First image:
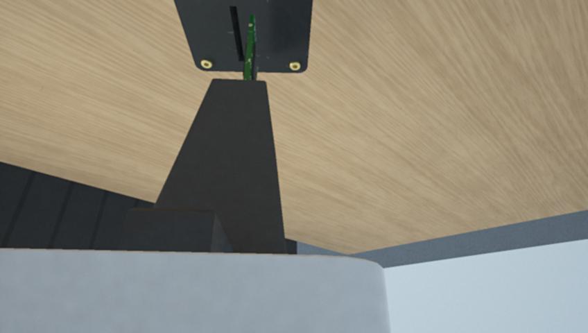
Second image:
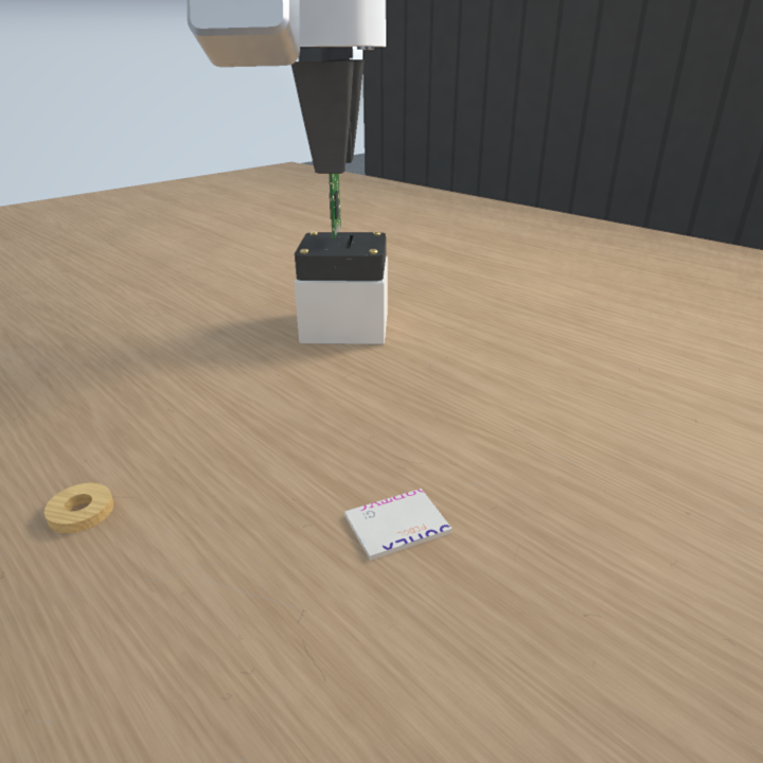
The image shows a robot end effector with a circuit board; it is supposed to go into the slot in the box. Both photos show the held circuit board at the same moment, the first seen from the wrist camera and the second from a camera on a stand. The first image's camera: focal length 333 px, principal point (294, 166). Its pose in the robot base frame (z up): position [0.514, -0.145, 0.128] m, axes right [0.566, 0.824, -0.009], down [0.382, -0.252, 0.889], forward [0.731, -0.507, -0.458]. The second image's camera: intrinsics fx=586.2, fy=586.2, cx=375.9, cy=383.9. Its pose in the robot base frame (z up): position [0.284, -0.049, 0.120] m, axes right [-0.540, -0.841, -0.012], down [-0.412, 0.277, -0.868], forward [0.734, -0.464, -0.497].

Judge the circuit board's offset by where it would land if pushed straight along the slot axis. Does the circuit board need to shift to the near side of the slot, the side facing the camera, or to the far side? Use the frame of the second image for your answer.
far
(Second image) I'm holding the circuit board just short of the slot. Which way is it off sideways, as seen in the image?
Left.
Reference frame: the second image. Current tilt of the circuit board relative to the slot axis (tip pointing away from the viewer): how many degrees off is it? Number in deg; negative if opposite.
0
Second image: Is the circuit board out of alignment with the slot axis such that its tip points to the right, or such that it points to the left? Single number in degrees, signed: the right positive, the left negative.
0
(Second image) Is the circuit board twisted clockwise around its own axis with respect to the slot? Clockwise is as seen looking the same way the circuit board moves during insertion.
yes
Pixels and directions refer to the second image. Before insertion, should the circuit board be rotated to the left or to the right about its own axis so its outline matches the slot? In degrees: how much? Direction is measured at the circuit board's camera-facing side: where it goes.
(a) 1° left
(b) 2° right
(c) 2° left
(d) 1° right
b
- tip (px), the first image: (254, 43)
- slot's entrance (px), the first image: (237, 36)
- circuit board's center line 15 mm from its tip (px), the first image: (251, 73)
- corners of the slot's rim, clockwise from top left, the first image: (229, 5), (236, 6), (244, 61), (238, 61)
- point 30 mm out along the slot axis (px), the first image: (230, 96)
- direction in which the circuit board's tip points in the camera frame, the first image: [0.01, -0.89, 0.46]
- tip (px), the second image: (336, 232)
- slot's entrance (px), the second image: (349, 241)
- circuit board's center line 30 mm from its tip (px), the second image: (334, 178)
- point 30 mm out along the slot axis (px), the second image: (347, 188)
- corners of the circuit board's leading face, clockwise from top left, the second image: (338, 226), (341, 226), (334, 239), (332, 239)
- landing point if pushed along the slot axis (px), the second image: (337, 242)
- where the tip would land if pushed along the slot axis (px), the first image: (255, 33)
